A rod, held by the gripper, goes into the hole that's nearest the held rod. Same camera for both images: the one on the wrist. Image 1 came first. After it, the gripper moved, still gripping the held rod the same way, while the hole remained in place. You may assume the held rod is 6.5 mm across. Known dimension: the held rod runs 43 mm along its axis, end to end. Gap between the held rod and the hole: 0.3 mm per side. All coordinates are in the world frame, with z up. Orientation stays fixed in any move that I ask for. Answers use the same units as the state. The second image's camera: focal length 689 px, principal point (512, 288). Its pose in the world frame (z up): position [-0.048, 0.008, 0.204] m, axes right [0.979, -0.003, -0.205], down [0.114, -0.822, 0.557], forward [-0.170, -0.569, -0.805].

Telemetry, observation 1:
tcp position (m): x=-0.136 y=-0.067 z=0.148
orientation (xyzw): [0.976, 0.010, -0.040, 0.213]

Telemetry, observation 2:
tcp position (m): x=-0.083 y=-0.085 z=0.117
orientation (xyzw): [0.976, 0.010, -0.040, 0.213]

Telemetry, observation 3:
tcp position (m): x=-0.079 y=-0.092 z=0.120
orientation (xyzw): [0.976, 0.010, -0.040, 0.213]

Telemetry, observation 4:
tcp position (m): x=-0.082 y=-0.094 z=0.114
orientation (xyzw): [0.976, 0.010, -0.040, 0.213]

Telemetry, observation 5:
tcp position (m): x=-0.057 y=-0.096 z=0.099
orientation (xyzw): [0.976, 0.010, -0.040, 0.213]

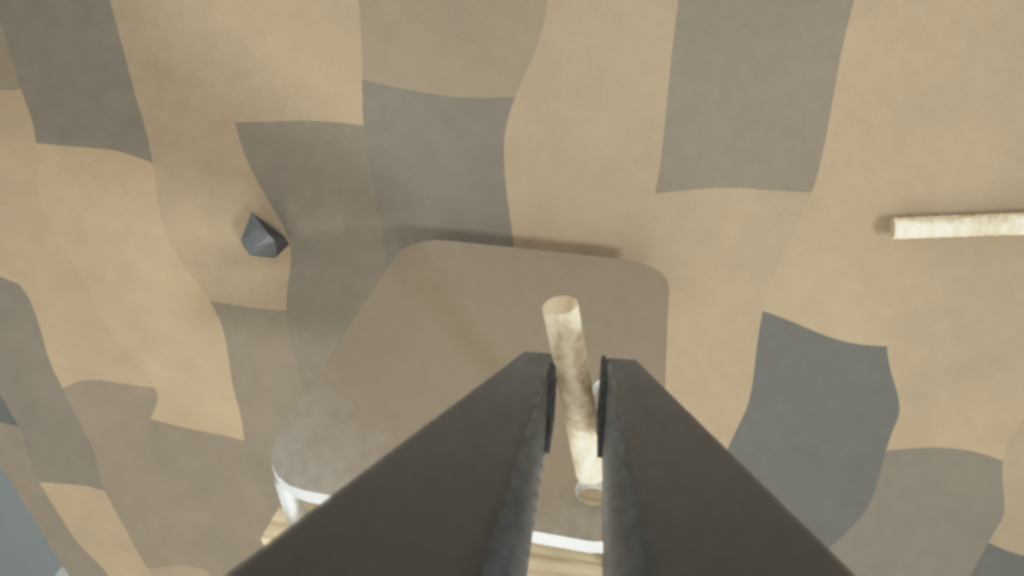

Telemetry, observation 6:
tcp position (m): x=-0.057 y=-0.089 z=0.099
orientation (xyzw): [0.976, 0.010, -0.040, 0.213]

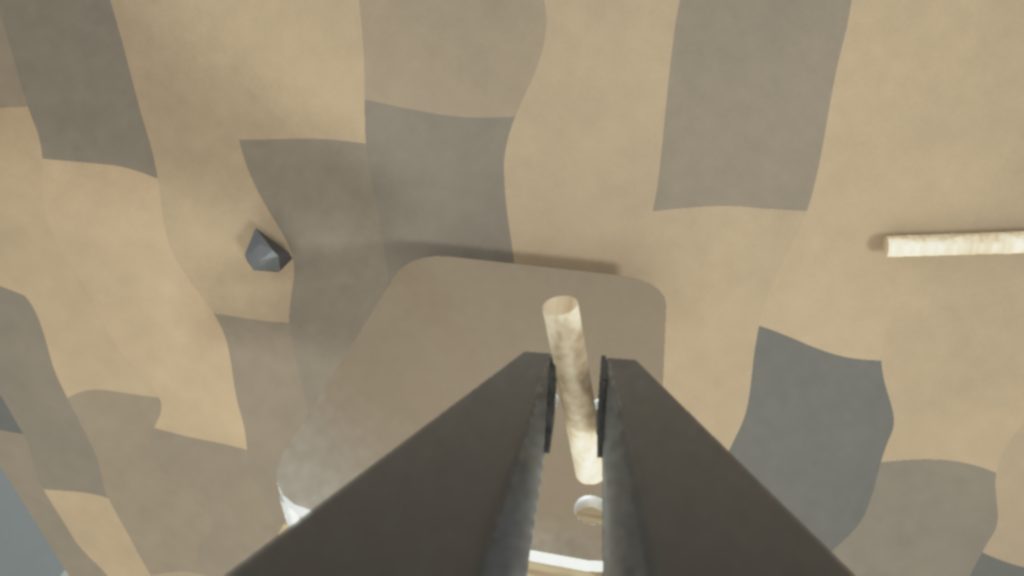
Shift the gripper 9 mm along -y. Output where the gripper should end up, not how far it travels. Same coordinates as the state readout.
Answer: x=-0.057 y=-0.098 z=0.099
